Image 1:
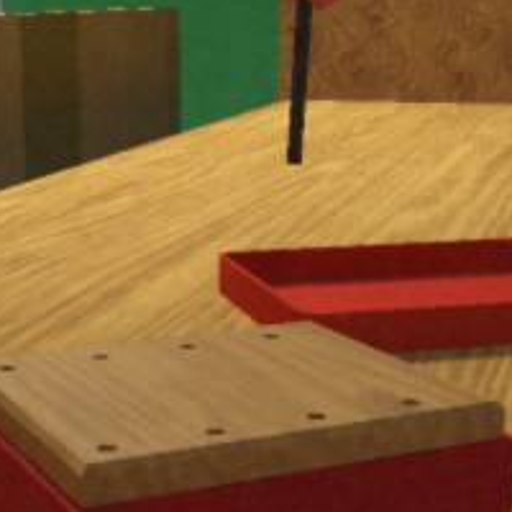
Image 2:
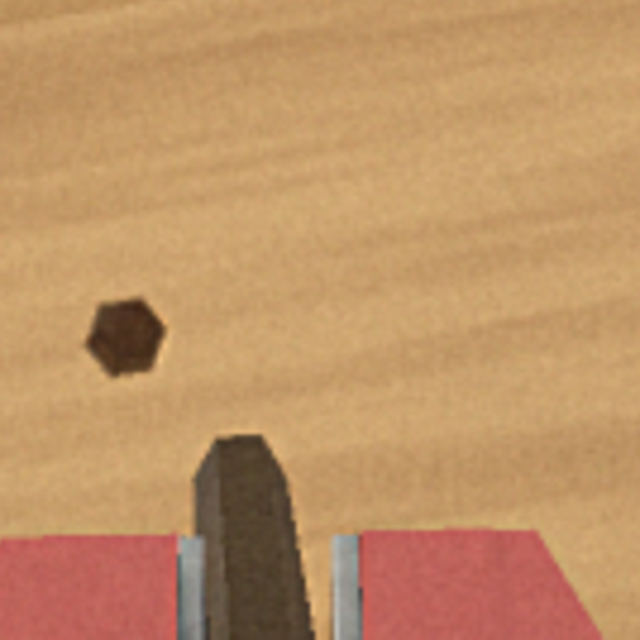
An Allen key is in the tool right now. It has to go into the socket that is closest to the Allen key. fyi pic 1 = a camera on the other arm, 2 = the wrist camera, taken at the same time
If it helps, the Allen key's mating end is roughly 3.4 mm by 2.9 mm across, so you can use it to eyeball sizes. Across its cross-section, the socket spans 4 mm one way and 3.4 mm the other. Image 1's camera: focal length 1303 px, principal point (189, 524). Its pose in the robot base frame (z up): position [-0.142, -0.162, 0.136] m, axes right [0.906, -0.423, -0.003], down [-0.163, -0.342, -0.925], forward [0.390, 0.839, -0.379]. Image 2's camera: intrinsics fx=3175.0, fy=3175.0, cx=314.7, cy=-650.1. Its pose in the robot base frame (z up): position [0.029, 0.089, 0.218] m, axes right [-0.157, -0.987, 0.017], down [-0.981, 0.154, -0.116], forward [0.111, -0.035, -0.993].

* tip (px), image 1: (293, 164)
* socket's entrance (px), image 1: (270, 336)
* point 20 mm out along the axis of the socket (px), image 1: (272, 249)
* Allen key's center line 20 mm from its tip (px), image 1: (300, 67)
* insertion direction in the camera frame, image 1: [0.00, 0.93, 0.38]
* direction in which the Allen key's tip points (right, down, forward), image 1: [-0.04, 0.92, 0.39]
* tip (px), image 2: (239, 477)
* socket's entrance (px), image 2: (128, 338)
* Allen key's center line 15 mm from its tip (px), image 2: (249, 574)
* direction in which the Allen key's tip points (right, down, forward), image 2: [-0.04, 0.15, 0.99]
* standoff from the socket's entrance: 39.4 mm
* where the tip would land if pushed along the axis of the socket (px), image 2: (244, 283)
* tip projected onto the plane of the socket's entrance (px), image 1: (289, 341)
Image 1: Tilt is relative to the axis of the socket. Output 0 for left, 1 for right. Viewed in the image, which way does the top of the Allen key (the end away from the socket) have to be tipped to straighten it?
0
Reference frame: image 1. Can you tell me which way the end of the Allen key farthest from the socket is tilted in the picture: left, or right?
Right
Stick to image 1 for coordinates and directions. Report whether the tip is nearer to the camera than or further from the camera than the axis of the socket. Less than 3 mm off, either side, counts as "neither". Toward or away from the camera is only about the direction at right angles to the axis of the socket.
nearer
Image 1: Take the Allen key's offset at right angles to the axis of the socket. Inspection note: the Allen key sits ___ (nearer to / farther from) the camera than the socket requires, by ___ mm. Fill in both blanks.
Nearer to, 4.4 mm
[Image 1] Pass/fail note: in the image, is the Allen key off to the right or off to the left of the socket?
Off to the right
